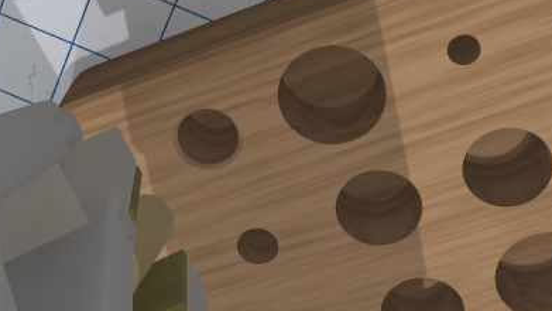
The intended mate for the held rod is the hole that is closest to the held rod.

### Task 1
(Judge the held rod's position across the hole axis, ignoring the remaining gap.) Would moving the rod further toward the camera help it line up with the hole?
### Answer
Yes
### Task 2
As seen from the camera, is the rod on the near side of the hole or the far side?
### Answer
far
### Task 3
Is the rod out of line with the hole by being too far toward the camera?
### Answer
No
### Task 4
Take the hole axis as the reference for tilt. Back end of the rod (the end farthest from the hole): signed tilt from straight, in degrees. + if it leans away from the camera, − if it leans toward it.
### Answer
-22°
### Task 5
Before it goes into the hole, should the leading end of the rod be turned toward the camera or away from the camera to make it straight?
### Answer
toward
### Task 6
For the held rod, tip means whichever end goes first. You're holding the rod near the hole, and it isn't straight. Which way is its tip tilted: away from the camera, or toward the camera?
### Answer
away
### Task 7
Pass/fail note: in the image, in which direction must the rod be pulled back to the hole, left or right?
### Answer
Right
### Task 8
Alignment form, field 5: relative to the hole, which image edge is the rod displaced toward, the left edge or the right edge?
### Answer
Left edge
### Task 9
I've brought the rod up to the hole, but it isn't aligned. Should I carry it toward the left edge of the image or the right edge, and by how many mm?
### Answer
The right edge, 8.2 mm
